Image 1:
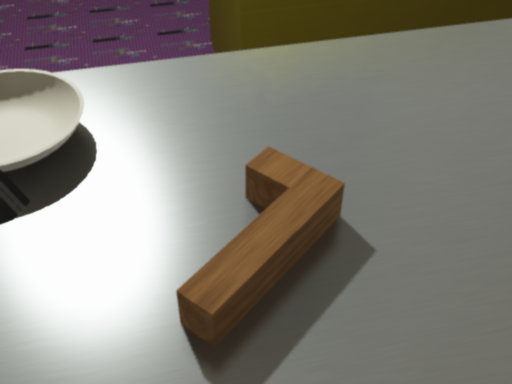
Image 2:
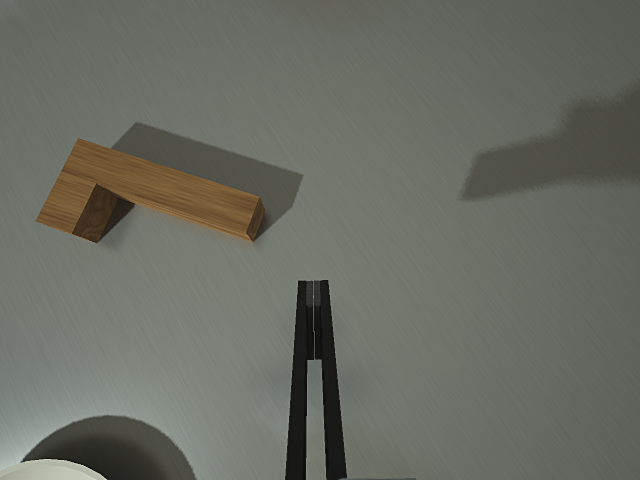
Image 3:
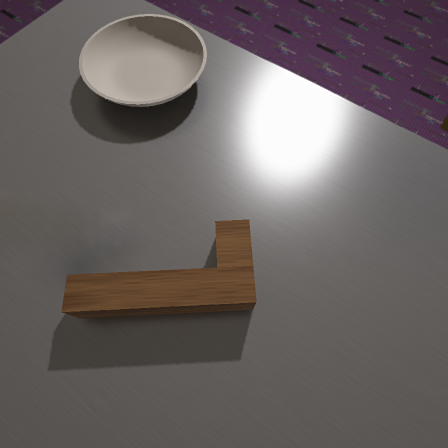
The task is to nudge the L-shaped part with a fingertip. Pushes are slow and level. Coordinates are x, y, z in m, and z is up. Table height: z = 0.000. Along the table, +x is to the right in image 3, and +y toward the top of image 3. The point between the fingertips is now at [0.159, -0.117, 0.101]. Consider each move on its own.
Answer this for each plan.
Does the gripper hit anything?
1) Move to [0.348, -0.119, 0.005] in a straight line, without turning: Yes
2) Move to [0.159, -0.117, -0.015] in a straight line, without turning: Yes
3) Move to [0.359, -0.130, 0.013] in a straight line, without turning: Yes
